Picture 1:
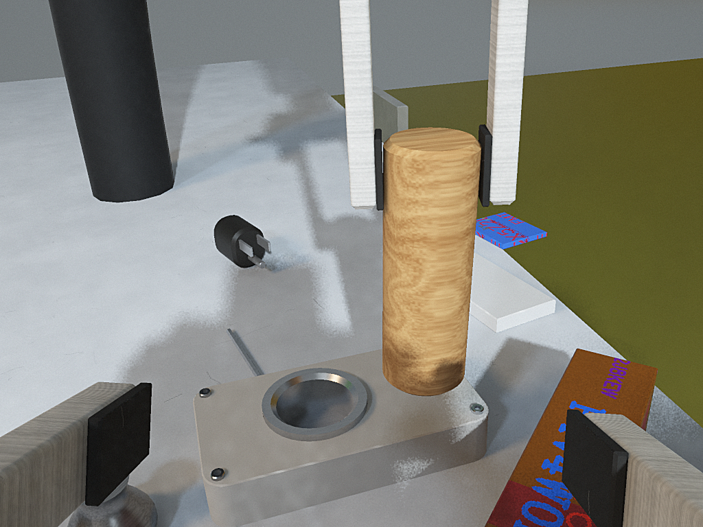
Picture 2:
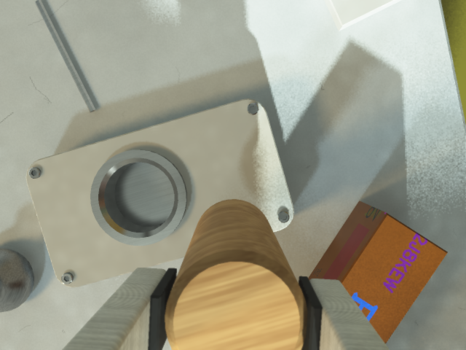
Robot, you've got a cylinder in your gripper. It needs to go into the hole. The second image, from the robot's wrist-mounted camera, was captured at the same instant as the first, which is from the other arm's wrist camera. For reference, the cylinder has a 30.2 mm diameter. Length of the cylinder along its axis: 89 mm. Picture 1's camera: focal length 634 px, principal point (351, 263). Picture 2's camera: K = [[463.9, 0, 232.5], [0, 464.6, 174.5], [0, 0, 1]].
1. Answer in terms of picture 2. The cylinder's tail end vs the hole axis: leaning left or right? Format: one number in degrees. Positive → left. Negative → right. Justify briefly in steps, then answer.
Tip at (233, 236)
50 mm back along its center line: (234, 271)
If it were straight, that would be at (229, 268)
The difference has a component of 5.6 px right
At about 3.45 px/mm, that's 5.6 / 3.45 = 1.6 mm
Its tail end leans asin(1.6 / 50) = 2° that way, so its tip points left
Answer: -2
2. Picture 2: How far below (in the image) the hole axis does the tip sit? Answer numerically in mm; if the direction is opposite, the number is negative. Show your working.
Tip at (233, 236), hole at (138, 198)
Gap along the axis ≈ 19.2 mm
Pushed straight in, it lands at (234, 228)
Its miss has a component of 29.7 px down in the image
Scale that way ≈ 2.27 px/mm
Offset = 29.7 / 2.27 = 13.1 mm
Answer: 13.1
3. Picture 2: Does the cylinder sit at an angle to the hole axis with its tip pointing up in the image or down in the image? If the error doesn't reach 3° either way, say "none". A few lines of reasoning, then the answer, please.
Tip at (233, 236)
50 mm back along its center line: (234, 271)
If it were straight, that would be at (229, 268)
The difference has a component of 3.1 px down in the image
At about 3.41 px/mm, that's 3.1 / 3.41 = 0.9 mm
Its tail end leans asin(0.9 / 50) = 1° that way, so its tip points up in the image
Answer: none
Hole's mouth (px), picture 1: (314, 398)
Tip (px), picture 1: (423, 373)
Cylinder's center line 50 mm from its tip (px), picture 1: (427, 252)
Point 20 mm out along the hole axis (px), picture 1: (310, 357)
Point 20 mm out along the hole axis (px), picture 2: (126, 203)
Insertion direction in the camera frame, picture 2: [0.03, -0.05, 1.00]
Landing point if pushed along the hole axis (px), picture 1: (423, 414)
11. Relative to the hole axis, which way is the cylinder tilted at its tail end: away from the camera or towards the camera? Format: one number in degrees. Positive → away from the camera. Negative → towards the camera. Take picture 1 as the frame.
-1
